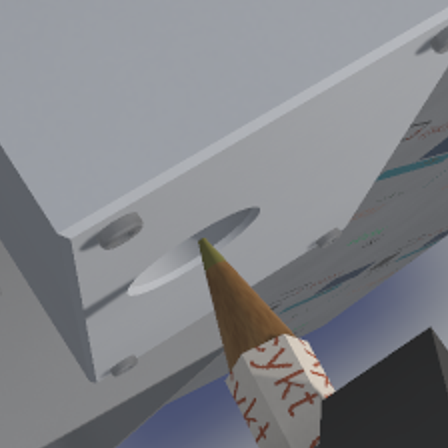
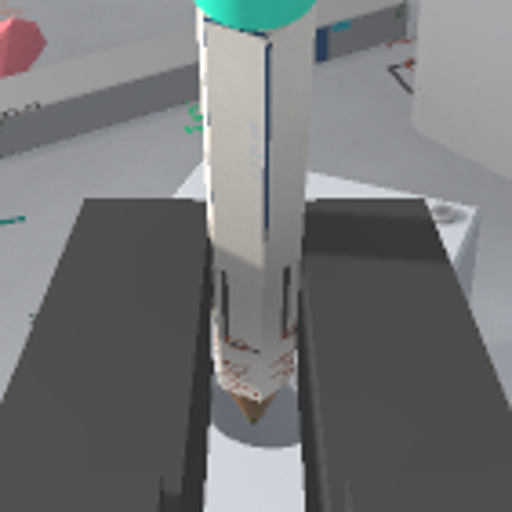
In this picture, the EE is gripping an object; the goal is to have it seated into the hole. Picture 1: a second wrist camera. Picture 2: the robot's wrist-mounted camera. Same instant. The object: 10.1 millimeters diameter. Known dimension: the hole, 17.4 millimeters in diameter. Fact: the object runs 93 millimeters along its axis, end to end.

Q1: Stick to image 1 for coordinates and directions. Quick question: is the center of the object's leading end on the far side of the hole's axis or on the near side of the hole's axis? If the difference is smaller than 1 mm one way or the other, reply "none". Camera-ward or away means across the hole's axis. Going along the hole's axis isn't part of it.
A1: Near side
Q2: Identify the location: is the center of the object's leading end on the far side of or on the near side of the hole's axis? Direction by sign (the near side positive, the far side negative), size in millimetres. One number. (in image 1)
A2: 5.1
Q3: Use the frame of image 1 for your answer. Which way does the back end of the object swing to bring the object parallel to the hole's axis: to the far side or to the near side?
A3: Far side
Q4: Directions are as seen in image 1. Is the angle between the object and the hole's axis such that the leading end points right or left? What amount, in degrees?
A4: 4° right
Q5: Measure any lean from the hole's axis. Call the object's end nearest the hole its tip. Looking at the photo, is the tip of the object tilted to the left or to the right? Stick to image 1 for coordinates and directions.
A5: To the right.
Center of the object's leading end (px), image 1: (202, 240)
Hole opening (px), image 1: (194, 251)
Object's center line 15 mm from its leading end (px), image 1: (256, 342)
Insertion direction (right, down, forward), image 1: [-0.56, -0.82, 0.13]
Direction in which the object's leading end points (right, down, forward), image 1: [-0.46, -0.75, 0.48]
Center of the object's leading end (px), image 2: (253, 421)
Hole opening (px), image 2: (271, 399)
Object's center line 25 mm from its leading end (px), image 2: (254, 338)
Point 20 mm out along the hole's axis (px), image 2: (273, 289)
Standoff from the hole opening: 0.3 mm
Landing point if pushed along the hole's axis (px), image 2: (253, 422)
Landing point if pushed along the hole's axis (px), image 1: (200, 238)
